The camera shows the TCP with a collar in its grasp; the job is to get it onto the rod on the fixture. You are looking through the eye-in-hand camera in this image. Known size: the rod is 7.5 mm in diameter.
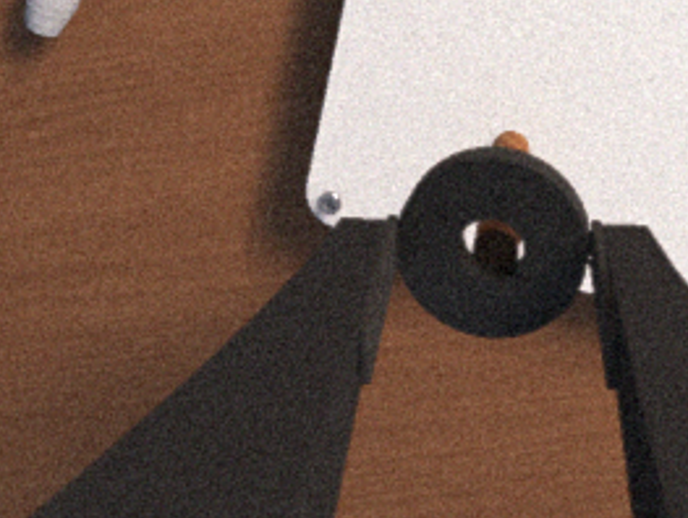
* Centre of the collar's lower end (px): (496, 235)
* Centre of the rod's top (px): (495, 250)
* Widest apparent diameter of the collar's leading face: 190 px
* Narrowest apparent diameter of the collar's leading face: 173 px
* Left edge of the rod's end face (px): (472, 247)
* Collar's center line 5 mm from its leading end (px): (491, 248)
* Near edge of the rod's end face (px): (498, 229)
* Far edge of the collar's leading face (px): (484, 319)
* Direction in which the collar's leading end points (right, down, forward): [0.12, -0.37, 0.92]
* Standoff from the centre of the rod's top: 1.4 mm
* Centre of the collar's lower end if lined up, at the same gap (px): (495, 254)
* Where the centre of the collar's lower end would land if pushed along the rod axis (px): (496, 232)
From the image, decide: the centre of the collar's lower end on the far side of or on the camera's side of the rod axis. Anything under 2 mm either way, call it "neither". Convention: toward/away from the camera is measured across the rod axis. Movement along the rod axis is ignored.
Camera's side
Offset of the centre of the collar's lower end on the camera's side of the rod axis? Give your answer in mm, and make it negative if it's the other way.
3.2
